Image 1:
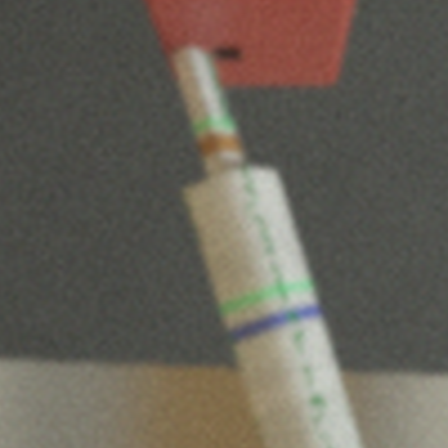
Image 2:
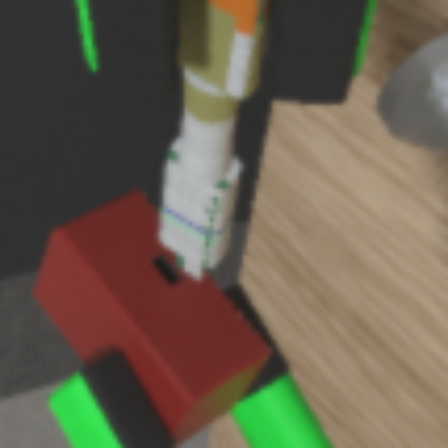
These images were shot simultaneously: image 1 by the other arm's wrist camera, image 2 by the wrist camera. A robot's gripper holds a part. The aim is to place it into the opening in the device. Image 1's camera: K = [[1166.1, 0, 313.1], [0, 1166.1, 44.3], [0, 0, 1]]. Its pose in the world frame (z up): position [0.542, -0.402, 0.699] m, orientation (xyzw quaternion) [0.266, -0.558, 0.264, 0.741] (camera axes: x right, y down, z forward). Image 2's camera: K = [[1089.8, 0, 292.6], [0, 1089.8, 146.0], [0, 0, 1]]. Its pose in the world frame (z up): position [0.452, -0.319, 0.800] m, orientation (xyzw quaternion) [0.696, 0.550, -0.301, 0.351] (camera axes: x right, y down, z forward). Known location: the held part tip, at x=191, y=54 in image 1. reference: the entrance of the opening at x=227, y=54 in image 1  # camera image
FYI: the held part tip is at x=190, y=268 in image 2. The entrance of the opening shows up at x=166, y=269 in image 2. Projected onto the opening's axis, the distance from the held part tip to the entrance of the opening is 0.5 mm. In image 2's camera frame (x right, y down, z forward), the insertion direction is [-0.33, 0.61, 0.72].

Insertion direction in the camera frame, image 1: [-0.02, -0.97, 0.24]
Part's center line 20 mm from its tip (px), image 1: x=254, y=255

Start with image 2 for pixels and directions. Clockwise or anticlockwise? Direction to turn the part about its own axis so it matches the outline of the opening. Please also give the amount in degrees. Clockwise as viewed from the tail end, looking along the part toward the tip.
Hard to tell from this view: somewhere between 45° clockwise and 11° clockwise. I'd look again from closer, or from another side.
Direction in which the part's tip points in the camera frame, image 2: [-0.13, 0.45, 0.89]
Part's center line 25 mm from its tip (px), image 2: x=197, y=208

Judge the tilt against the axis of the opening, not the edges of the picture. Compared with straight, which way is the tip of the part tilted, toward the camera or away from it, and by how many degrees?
Away from the camera, 16°

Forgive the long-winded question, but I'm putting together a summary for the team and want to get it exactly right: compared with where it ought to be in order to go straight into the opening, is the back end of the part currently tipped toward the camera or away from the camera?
Toward

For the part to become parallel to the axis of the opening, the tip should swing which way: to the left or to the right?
Left

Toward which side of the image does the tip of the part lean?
Right
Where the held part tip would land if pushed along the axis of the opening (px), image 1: x=191, y=49

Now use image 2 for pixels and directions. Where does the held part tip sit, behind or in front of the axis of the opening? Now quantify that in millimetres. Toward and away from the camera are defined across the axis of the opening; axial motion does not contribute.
1.9 mm behind

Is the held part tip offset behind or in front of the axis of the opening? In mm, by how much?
1.9 mm behind
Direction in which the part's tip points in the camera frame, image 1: [-0.31, -0.92, 0.25]
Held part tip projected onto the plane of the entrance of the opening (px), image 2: x=189, y=270
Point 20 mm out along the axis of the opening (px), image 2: x=199, y=200
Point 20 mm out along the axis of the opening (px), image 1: x=226, y=262

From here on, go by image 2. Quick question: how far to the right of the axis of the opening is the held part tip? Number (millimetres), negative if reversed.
+3.4
